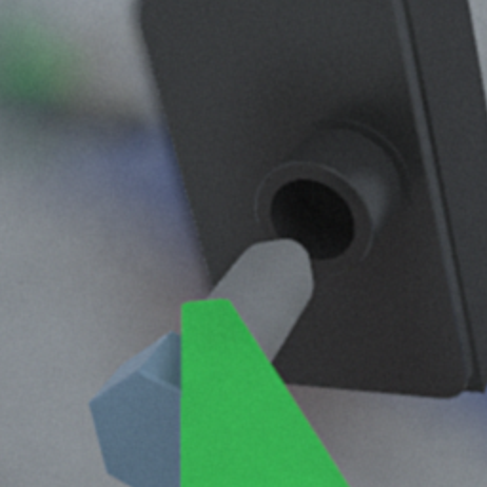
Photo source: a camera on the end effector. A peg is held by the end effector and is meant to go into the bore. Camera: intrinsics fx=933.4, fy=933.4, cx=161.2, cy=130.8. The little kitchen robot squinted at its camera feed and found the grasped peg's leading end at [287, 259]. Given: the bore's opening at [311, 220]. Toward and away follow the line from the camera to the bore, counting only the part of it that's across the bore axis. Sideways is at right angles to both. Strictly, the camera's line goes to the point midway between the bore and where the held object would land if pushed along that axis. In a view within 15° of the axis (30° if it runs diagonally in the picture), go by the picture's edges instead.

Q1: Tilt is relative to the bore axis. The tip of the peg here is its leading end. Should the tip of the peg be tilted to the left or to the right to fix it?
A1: The tip should be tilted to the right.

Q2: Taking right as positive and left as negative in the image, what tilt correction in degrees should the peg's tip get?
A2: 2°

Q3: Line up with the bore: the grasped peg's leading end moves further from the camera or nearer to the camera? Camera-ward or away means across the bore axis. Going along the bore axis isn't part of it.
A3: further

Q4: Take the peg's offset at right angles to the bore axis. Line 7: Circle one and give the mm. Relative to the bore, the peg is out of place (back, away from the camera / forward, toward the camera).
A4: Forward, toward the camera, 1.3 mm

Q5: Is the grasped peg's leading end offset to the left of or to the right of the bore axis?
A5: right

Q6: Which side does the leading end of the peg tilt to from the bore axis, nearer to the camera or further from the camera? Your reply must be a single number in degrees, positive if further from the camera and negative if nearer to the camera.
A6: +9

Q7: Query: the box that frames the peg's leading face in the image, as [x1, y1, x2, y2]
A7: [266, 239, 309, 279]

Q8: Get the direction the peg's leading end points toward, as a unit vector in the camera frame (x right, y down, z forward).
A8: [0.41, -0.28, 0.87]

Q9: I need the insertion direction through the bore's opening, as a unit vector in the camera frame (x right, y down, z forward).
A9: [0.50, -0.37, 0.78]

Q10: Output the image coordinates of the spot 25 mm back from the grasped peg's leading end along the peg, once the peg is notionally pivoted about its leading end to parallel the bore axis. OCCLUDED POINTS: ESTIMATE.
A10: [229, 329]

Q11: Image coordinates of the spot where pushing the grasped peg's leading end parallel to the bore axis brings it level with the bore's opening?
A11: [320, 220]
